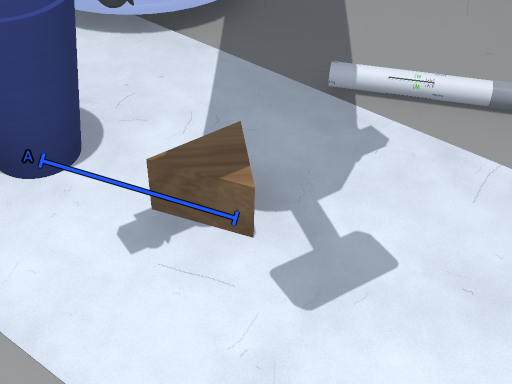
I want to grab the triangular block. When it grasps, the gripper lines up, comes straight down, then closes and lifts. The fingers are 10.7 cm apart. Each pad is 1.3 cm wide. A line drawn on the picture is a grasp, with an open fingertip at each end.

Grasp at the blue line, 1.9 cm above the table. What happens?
A finger hits the cup on the way in.

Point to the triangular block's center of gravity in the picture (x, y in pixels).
(214, 180)
